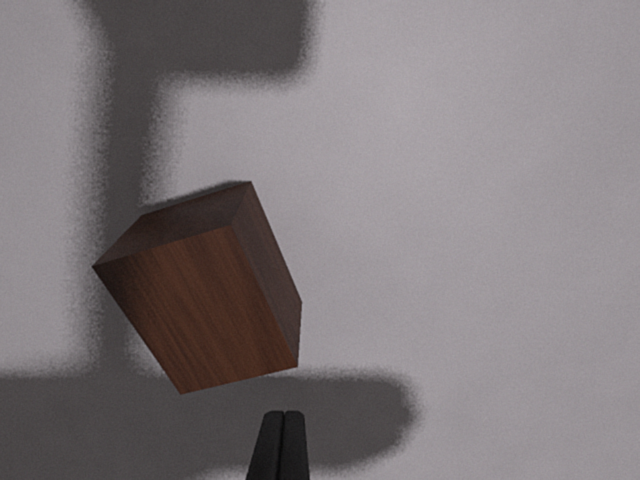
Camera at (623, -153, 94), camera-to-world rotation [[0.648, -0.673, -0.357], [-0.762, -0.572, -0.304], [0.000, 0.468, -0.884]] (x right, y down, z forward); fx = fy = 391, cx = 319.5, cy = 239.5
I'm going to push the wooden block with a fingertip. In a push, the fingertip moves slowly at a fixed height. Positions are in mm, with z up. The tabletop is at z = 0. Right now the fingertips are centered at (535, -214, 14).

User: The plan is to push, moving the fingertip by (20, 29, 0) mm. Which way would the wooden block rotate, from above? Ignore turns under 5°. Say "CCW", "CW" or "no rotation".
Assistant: no rotation

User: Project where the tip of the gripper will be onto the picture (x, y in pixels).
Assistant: (245, 335)
